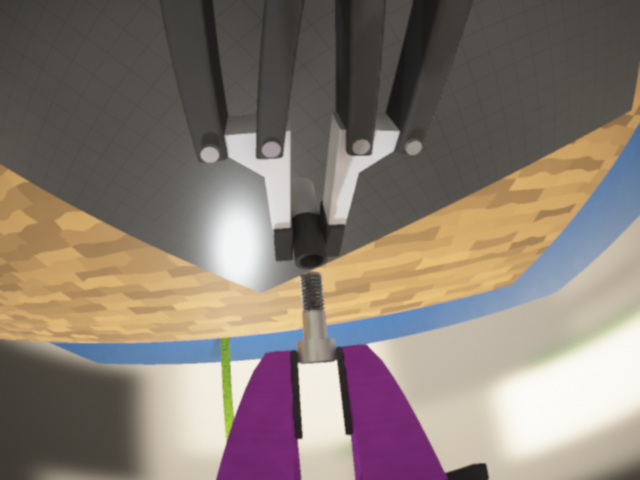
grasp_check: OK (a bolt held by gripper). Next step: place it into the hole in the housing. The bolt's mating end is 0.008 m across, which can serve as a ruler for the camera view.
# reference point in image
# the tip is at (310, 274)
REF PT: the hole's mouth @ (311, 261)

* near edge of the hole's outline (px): (310, 254)
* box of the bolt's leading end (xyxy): [299, 271, 322, 277]
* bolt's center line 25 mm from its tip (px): (316, 348)
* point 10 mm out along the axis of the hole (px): (315, 288)
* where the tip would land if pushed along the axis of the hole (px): (309, 267)
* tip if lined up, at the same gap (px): (312, 268)
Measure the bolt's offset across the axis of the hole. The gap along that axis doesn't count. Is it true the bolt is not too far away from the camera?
No
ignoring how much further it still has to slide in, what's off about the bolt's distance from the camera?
it's too far
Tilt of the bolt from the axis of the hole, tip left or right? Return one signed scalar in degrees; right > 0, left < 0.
5
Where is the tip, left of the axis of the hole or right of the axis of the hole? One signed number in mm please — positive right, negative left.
-1
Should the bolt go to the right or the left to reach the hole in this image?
The right
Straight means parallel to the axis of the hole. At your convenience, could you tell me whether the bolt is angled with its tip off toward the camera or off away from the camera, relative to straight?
Toward
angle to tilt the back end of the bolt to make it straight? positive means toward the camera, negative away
+11°
